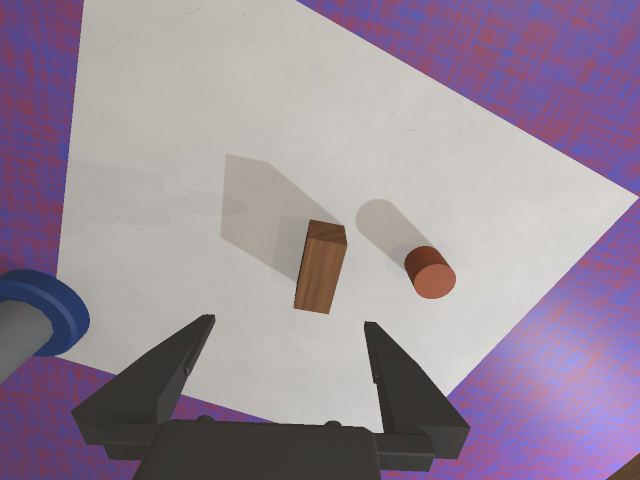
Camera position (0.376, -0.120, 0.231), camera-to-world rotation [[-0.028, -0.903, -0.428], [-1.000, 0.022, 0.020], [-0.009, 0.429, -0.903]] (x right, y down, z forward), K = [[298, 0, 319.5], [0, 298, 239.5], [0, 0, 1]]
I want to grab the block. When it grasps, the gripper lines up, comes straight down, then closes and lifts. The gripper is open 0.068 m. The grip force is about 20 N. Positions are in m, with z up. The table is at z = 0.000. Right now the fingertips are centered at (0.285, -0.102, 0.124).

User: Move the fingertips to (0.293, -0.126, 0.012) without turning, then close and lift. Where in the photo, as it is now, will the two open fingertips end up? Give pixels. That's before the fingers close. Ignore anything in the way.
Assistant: (289, 214) and (375, 218)

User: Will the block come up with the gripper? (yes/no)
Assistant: no

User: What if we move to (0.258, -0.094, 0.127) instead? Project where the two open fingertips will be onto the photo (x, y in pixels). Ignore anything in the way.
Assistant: (206, 365) and (346, 371)

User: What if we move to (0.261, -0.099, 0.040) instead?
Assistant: (252, 268) and (343, 272)

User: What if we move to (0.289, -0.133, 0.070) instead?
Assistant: (291, 252) and (402, 257)

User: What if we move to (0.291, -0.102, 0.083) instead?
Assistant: (237, 260) and (355, 266)

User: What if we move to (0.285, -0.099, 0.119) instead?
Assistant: (212, 310) and (356, 317)

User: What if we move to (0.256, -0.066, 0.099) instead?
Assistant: (175, 329) and (293, 335)

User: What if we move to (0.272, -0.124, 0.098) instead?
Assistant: (274, 304) and (397, 309)

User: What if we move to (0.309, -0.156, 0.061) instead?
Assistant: (328, 215) and (439, 221)
